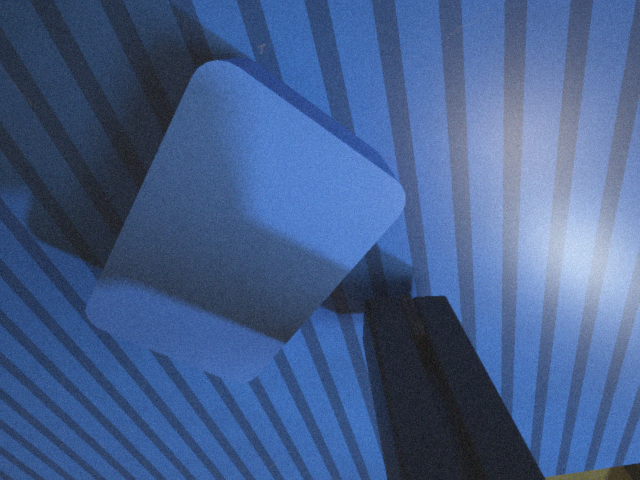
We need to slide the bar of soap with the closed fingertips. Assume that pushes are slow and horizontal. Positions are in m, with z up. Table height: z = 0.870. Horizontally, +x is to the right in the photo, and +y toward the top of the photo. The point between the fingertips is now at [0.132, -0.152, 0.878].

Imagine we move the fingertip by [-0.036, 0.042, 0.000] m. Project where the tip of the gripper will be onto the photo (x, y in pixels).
[296, 209]

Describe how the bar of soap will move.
It slides, and turns counterclockwise by about 30° (seen from above).
